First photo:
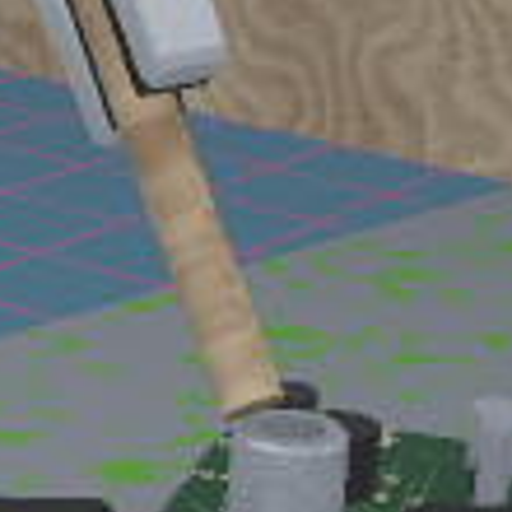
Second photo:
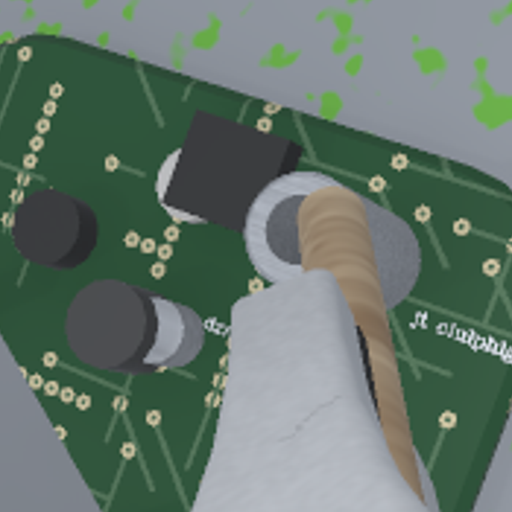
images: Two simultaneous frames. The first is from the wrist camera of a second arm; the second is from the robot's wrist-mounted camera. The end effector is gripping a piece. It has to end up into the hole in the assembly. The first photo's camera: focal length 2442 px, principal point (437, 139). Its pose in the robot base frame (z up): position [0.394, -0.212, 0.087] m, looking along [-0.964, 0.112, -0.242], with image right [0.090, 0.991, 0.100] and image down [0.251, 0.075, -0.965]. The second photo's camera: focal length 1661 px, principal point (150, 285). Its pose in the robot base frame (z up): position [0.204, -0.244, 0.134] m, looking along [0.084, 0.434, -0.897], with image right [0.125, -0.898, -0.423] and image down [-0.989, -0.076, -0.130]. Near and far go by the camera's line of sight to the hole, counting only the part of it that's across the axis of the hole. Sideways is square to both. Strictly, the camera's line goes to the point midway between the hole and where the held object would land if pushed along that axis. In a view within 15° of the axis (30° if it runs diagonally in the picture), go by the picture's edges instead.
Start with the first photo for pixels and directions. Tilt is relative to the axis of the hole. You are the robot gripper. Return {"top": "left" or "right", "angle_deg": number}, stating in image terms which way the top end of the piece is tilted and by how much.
{"top": "left", "angle_deg": 24.7}
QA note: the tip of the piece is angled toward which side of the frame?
Right
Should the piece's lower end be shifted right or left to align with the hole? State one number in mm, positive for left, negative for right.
-3
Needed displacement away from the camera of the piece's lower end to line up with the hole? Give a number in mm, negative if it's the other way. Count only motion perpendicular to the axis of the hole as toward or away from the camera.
1
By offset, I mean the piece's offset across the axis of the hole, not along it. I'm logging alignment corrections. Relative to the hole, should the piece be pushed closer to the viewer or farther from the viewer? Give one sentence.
It should be pushed farther from the viewer.
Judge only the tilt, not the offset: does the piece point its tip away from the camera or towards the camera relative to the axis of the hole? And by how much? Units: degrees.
32.0 degrees towards
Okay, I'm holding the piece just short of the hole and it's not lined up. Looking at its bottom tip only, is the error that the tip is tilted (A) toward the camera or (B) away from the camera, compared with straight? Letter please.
A
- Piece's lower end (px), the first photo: (253, 408)
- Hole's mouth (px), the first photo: (291, 427)
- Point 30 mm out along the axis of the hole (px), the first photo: (326, 44)
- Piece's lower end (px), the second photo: (331, 218)
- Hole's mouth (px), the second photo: (298, 229)
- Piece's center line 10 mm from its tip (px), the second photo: (340, 276)
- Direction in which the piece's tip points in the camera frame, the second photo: [0.04, -0.43, 0.90]
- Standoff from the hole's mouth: 2 mm
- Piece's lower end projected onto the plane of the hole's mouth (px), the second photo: (339, 221)
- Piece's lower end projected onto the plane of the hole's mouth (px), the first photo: (251, 429)
